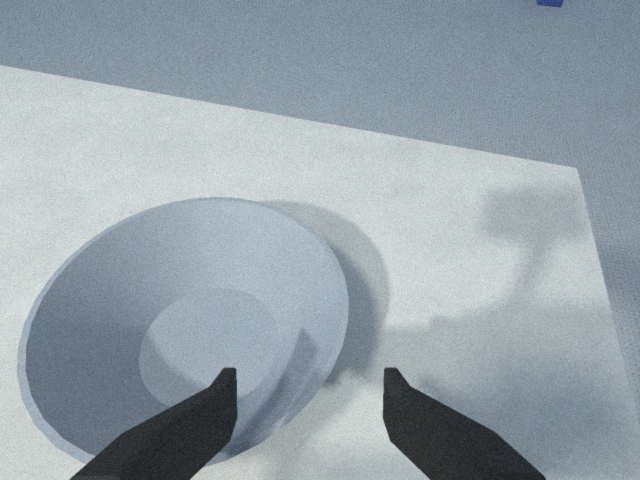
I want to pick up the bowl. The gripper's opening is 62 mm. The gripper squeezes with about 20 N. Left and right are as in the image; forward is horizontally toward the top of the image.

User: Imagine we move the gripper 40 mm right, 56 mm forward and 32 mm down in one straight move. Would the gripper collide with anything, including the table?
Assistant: Yes.
